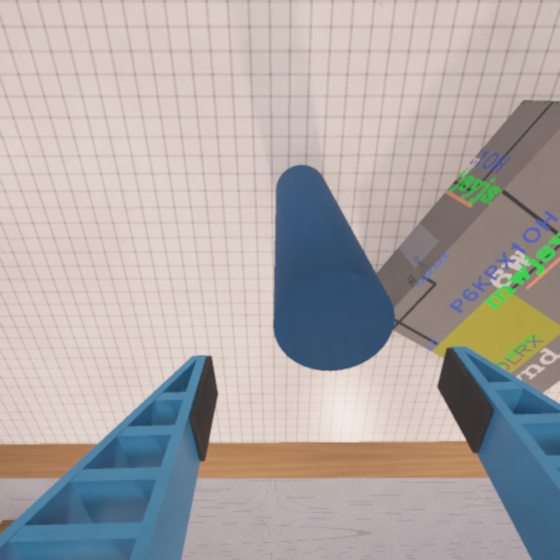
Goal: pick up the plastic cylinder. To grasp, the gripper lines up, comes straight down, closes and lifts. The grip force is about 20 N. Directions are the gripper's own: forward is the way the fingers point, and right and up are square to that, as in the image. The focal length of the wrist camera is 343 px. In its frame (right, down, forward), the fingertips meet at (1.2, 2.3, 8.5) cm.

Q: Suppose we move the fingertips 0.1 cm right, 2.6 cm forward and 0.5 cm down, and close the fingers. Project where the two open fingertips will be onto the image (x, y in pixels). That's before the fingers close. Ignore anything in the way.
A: (234, 328) and (408, 322)

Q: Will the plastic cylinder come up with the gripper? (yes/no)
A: no
